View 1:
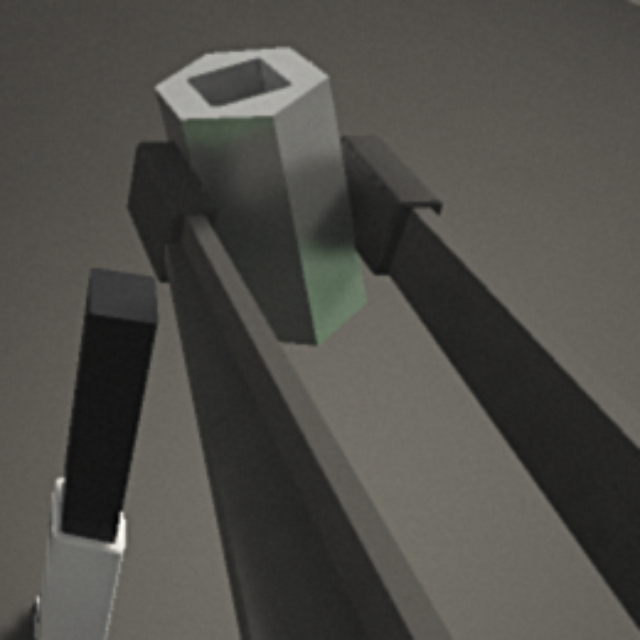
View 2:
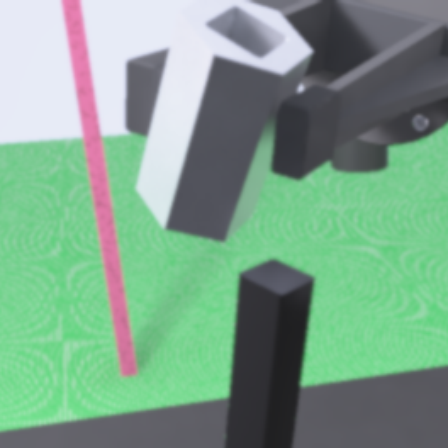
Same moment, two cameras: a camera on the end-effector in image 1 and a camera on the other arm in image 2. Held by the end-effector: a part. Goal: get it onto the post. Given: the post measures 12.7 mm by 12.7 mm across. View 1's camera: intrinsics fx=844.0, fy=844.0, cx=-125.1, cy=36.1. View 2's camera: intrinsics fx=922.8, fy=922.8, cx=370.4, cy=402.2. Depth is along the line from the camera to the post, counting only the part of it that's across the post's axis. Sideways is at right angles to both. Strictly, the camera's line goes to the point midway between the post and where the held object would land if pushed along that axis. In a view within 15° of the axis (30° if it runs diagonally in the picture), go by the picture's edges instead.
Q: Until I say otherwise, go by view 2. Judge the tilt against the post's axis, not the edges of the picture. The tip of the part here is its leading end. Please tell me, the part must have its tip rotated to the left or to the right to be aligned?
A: To the right.

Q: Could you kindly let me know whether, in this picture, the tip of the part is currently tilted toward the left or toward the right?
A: The tip is tilted toward the left.

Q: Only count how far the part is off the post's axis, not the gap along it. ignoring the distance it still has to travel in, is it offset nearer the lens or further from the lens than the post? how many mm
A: further from the lens, 18.9 mm

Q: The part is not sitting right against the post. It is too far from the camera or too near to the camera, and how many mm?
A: Too far from the camera, by 18.9 mm.

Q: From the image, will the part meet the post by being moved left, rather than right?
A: No

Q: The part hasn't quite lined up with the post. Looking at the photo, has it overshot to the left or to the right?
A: It has overshot to the left.

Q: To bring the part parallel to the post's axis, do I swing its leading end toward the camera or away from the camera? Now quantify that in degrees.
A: toward, 16°

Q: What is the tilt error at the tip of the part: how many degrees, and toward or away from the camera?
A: 16° away from the camera

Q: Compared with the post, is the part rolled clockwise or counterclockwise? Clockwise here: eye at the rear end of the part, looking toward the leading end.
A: counterclockwise
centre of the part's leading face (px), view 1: (281,297)
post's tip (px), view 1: (123,294)
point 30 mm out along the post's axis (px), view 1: (143,170)
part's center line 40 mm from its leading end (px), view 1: (242,106)
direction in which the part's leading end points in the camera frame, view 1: [0.31, 0.90, 0.30]
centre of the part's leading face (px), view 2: (195,203)
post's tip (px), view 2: (277,275)
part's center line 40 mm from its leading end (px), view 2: (241,52)
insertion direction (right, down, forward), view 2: [-0.15, 0.82, 0.55]
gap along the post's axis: 7.0 mm
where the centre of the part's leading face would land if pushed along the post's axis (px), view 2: (193,231)
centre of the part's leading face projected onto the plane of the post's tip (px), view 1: (273,325)
